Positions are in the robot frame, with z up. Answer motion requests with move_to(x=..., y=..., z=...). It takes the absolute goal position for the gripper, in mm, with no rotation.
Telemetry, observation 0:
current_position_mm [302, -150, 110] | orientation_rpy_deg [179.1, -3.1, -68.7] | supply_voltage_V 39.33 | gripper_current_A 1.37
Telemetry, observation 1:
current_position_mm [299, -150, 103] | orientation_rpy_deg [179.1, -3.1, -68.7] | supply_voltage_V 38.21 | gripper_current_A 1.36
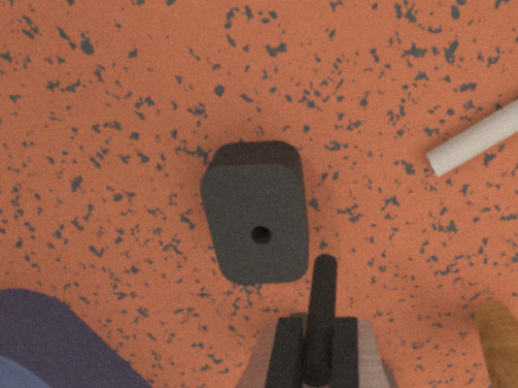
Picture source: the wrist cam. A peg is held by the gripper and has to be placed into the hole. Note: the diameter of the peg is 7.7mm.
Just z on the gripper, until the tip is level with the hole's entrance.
move_to(x=299, y=-150, z=66)

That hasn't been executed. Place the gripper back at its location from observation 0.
move_to(x=302, y=-150, z=110)

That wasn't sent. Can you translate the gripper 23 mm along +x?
move_to(x=322, y=-150, z=103)
